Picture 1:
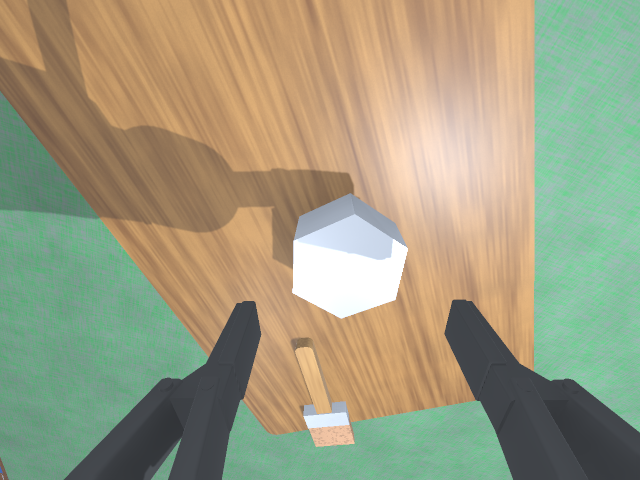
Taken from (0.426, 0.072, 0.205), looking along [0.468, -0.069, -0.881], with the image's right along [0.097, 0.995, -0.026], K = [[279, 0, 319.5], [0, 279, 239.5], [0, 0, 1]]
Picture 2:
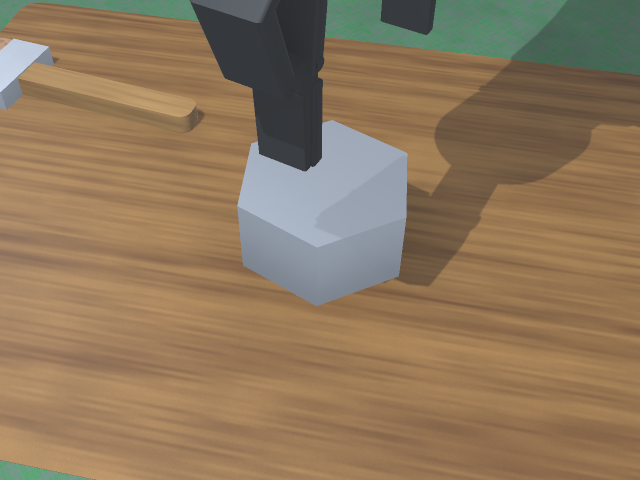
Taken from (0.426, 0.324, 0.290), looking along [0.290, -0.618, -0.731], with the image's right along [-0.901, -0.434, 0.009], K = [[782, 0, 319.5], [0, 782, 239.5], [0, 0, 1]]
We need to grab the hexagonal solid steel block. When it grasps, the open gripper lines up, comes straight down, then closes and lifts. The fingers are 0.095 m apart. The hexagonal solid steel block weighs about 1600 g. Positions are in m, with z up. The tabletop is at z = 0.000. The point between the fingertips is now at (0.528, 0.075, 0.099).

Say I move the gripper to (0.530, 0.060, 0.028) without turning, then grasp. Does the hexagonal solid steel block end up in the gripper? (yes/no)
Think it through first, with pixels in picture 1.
Open fingertips: (260, 253) and (389, 251)
Their height above the table: 0.028 m
Way in: a finger hits the hexagonal solid steel block at (403, 246).
Answer: no

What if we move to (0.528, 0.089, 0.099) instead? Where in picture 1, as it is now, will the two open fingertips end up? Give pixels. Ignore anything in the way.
(284, 316) and (475, 315)

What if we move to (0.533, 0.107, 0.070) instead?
(323, 286) and (483, 285)

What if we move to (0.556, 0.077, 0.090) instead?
(273, 343) and (438, 342)

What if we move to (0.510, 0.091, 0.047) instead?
(294, 238) and (445, 236)
